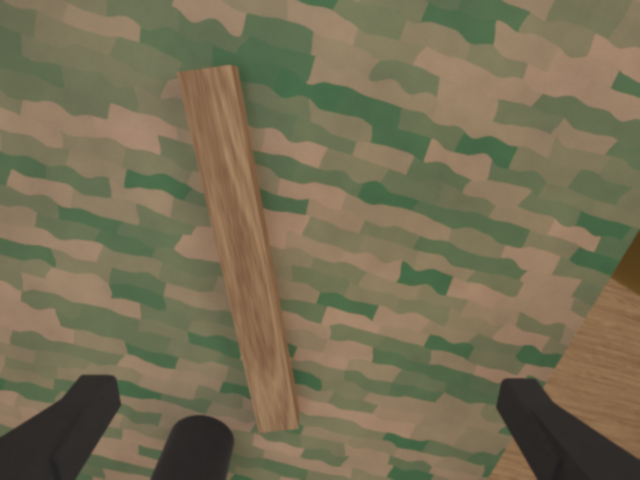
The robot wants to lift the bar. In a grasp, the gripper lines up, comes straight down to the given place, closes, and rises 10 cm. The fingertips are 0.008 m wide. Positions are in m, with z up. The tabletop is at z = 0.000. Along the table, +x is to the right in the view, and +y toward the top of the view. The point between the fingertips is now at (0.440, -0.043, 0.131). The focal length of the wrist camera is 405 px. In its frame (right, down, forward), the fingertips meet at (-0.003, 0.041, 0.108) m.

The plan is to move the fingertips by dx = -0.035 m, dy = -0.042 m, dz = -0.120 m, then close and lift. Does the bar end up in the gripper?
Yes.

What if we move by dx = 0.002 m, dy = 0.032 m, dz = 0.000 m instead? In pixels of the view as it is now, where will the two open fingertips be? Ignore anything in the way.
(103, 280) and (524, 285)
